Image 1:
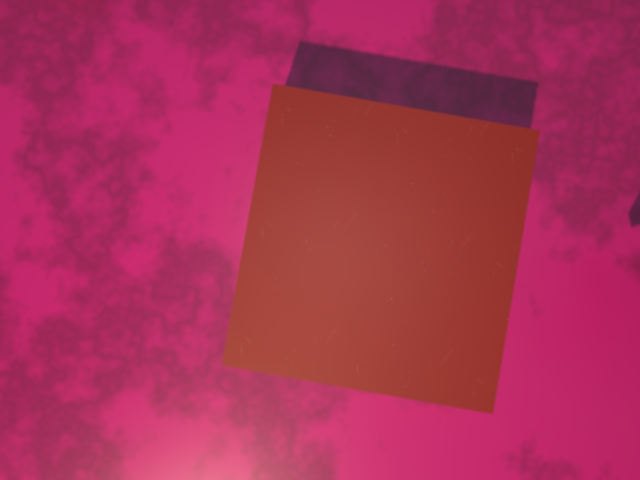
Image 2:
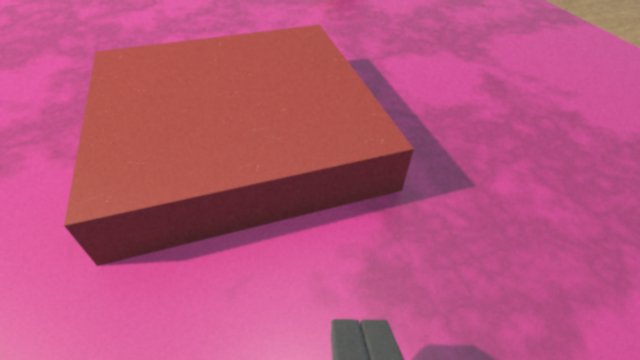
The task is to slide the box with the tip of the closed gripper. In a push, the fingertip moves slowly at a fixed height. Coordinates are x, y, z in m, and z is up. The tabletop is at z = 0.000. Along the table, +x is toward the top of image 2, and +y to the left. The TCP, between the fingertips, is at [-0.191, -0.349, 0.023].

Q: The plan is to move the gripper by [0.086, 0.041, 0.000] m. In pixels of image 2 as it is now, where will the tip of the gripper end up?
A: [255, 139]

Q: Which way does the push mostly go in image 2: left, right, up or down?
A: up

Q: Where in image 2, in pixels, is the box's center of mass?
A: [235, 115]

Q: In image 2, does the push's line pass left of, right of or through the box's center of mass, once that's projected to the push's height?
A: Through it

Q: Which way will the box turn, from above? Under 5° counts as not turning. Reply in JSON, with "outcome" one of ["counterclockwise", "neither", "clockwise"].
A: {"outcome": "neither"}

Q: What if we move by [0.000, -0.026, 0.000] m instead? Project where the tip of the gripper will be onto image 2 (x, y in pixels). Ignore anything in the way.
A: [445, 331]

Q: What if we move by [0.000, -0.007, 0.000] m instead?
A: [382, 331]
